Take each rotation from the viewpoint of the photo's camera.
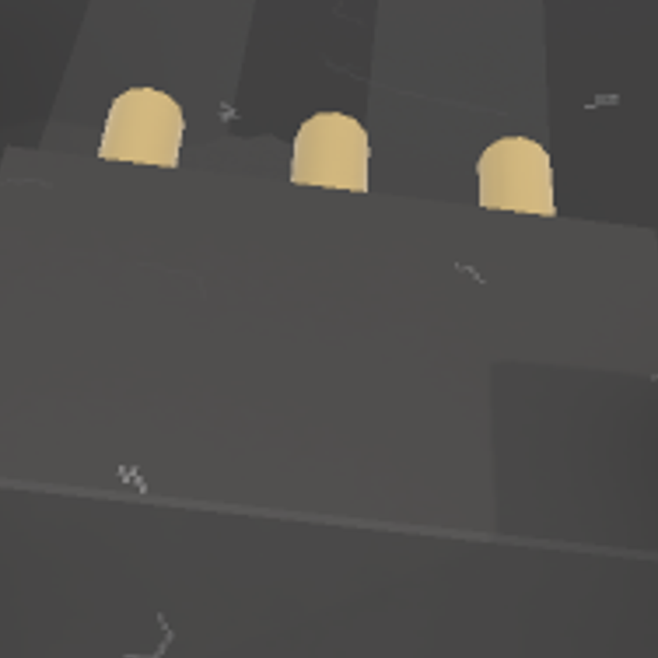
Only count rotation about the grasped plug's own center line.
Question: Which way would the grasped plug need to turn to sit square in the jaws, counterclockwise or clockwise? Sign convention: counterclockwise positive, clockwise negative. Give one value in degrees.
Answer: 8.8

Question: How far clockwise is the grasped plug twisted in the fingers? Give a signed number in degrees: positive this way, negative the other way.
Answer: 8.8

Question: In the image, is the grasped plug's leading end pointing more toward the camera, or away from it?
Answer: Away
